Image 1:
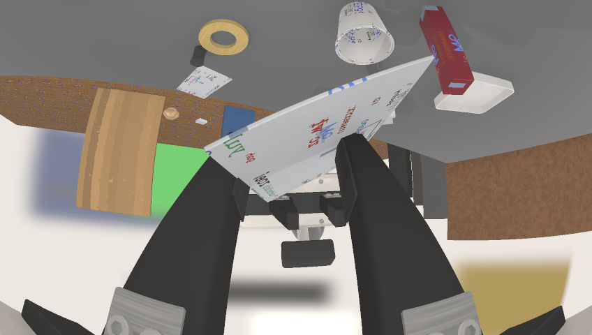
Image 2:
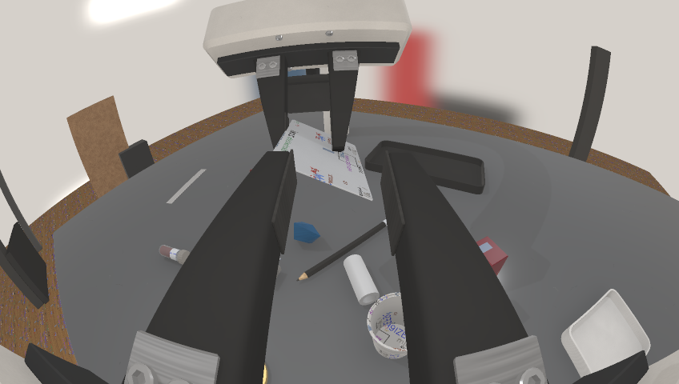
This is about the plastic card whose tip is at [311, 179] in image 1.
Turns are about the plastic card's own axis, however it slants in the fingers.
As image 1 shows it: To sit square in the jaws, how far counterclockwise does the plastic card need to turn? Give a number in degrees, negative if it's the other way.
-28
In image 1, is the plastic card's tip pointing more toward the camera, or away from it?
away
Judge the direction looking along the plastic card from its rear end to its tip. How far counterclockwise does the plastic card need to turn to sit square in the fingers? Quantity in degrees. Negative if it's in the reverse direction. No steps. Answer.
-28
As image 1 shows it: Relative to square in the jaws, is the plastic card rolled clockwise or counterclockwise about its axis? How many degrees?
28° counterclockwise
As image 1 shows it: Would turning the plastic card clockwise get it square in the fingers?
yes
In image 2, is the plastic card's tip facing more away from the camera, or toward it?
toward
